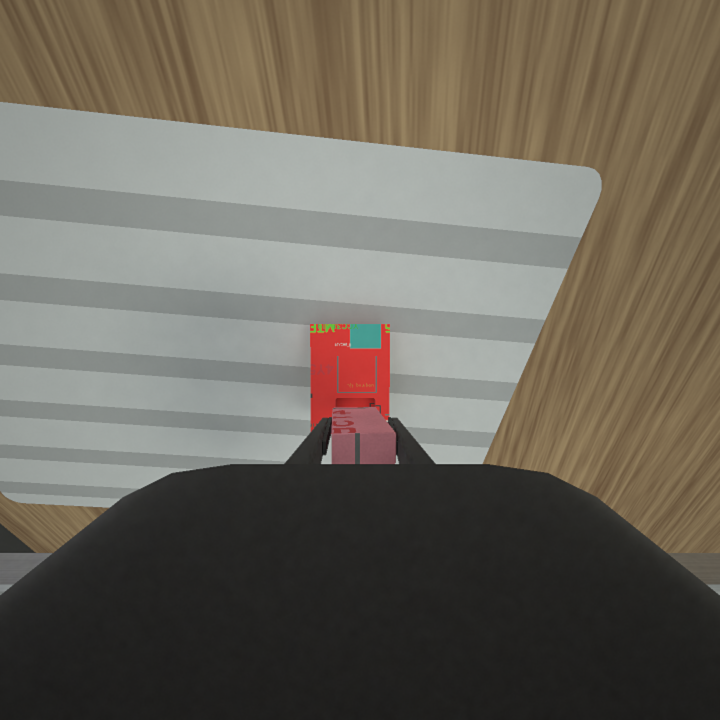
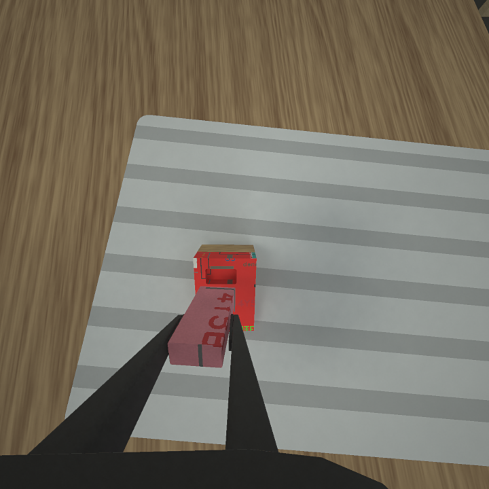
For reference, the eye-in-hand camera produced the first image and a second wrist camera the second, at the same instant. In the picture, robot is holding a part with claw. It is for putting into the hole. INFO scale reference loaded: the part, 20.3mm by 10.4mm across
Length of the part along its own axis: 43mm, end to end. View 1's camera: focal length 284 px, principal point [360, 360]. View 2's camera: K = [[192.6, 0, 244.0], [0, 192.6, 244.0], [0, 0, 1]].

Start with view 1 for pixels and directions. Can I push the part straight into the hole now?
No. Tilt the part's rear end 5° left, pivoting on its leading end. Then guide it straight in.
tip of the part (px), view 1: [354, 418]
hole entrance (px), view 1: [355, 408]
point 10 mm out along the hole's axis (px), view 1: [354, 412]
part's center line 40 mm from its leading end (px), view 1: [363, 446]
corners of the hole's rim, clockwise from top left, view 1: [335, 397], [375, 397], [375, 419], [335, 419]
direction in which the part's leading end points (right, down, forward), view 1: [-0.09, -0.02, 1.00]
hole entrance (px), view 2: [221, 276]
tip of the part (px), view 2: [217, 294]
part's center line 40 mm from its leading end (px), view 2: [197, 349]
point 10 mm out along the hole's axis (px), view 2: [219, 283]
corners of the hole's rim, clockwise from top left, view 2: [205, 268], [236, 268], [236, 284], [205, 284]
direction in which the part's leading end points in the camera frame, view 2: [0.06, -0.28, 0.96]
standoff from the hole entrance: 23.6 mm
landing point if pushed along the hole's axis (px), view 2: [221, 276]
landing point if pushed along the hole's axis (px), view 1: [355, 408]
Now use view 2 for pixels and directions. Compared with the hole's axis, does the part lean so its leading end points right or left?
right
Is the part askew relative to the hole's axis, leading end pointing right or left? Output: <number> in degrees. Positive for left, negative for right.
-5
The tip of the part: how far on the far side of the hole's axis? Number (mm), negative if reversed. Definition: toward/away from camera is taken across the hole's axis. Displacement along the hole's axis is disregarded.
0.0
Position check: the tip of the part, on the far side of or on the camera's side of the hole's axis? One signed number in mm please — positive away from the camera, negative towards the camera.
0.0
